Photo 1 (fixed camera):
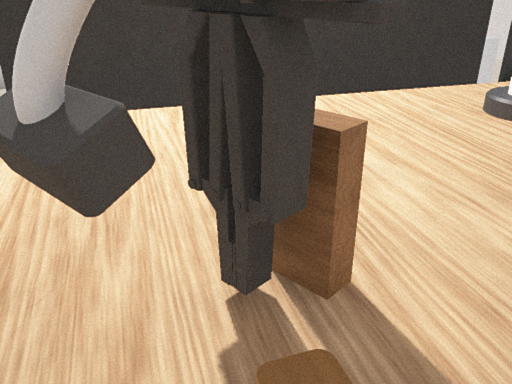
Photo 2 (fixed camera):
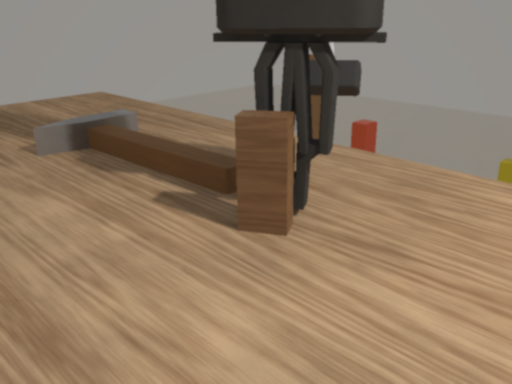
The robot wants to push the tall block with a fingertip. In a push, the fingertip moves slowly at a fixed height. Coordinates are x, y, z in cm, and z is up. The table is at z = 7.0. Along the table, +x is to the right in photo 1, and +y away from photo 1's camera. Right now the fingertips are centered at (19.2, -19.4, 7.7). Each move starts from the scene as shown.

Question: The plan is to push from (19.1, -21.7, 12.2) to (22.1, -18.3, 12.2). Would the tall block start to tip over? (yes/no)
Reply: yes

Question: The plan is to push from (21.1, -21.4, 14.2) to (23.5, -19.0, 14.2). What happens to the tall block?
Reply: It starts to tip over.

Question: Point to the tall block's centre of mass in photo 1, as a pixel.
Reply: (314, 202)
